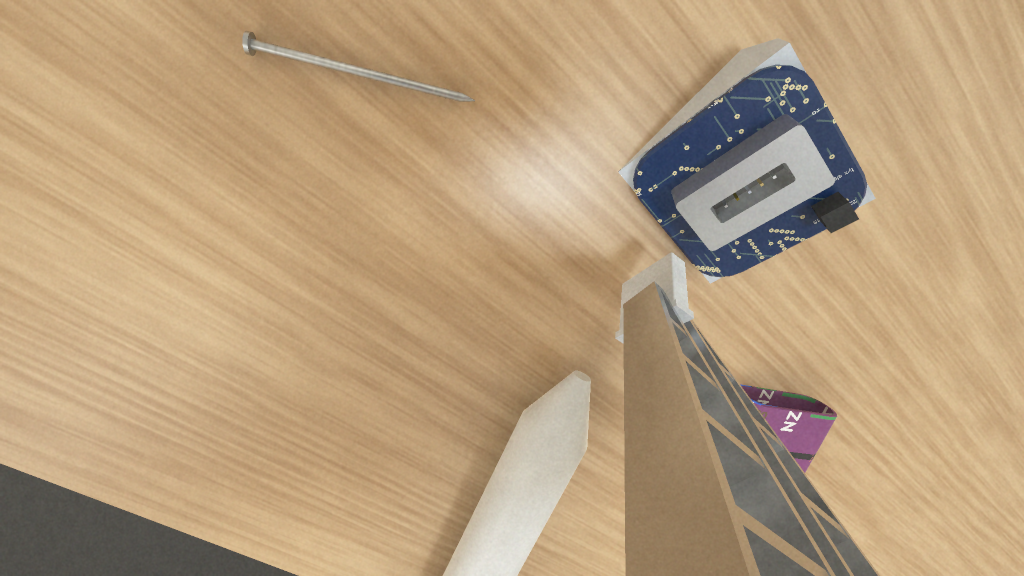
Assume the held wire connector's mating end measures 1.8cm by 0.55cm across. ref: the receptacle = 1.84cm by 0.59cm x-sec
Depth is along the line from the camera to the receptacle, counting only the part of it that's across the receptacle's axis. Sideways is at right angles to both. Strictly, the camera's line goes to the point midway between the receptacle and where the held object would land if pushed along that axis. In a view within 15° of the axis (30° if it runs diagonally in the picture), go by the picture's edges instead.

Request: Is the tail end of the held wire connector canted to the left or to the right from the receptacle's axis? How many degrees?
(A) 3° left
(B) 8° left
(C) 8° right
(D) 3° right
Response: B
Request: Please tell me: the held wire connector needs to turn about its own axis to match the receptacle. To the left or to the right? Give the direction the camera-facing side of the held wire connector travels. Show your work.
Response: Across its leading end, its midline runs from [628, 288] to [678, 256]
Matched to the receptacle, that would run from [625, 285] to [682, 259]
So it's rolled about 9° to the left
Final answer: Right
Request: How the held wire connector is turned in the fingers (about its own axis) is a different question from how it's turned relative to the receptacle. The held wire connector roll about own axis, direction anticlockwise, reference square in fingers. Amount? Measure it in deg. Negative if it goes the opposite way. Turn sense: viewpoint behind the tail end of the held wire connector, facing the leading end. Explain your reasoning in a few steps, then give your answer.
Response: Across its leading end, its midline runs from [628, 288] to [678, 256]
Square in the fingers, that would run from [625, 286] to [681, 259]
So it's rolled about 7° anticlockwise
Final answer: 7
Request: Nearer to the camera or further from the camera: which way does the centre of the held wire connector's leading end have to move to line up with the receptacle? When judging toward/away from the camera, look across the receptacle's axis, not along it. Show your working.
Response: Leading end at [652, 273], receptacle at [751, 194]
Gap along the axis ≈ 3.3 mm
Pushed straight in, it lands at [651, 266]
Its miss has a component of 34.3 px further from the camera
Scale that way ≈ 3.18 px/mm
Offset = 34.3 / 3.18 = 10.8 mm
Final answer: Nearer
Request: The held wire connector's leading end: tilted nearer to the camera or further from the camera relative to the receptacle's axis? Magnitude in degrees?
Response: Nearer, 6°
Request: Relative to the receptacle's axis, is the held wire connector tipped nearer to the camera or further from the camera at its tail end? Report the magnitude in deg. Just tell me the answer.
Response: Further, 6°
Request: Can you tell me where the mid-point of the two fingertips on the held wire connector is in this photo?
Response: [656, 309]
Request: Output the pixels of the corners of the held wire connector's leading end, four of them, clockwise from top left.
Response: [621, 283], [671, 251], [685, 262], [634, 293]
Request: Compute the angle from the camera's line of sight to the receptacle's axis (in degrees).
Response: 31°
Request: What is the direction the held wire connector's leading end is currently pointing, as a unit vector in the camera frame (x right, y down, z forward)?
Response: [0.22, -0.71, 0.67]
